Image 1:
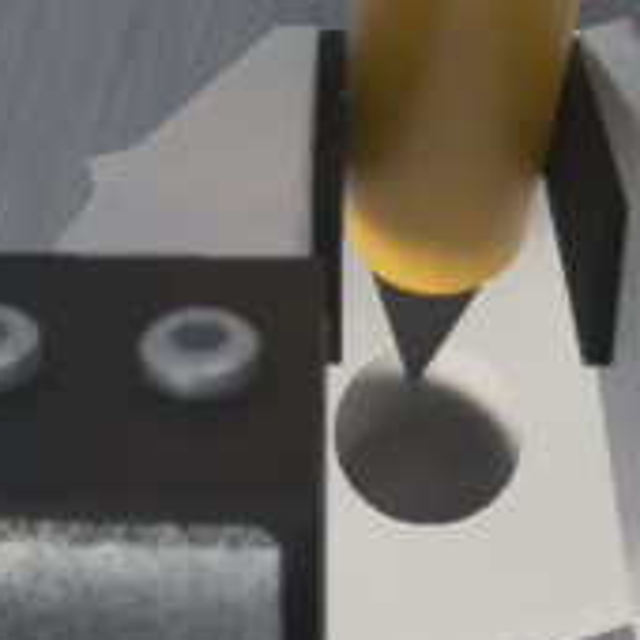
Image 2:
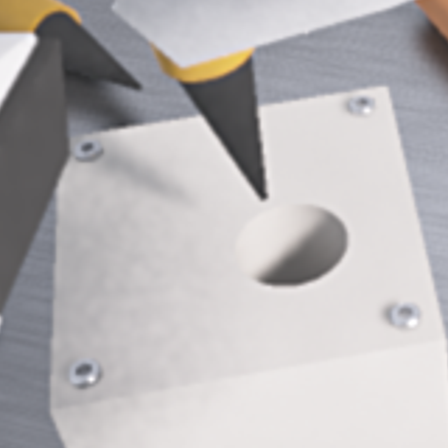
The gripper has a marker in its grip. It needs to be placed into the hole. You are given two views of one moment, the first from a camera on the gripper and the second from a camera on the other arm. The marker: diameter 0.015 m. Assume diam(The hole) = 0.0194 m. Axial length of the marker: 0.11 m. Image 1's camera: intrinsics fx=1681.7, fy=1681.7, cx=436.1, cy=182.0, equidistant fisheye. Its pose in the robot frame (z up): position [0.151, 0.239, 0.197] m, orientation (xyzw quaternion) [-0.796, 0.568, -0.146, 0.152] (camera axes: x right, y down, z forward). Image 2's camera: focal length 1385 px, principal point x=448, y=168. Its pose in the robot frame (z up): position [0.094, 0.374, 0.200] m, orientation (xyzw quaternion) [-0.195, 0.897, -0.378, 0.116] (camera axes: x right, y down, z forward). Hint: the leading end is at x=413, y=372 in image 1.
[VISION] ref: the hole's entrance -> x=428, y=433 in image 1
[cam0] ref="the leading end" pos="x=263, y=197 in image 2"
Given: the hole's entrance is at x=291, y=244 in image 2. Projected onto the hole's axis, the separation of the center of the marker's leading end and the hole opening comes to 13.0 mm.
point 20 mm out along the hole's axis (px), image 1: x=440, y=374
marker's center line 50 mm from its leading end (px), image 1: x=454, y=70
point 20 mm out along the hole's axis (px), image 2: x=274, y=158
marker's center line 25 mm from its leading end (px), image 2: x=219, y=78
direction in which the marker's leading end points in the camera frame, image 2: [0.18, 0.73, 0.66]
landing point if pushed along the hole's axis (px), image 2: x=275, y=252
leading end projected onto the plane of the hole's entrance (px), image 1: x=408, y=410

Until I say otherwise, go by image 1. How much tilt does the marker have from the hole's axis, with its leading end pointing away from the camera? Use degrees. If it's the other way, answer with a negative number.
-7

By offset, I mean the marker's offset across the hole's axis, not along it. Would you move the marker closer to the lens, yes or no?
Yes

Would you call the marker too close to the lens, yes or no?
No

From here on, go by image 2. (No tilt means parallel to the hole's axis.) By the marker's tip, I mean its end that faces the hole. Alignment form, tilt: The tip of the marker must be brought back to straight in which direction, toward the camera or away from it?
The tip must be brought back 3° away from the camera.

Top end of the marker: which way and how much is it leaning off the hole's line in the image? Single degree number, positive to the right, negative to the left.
-7°
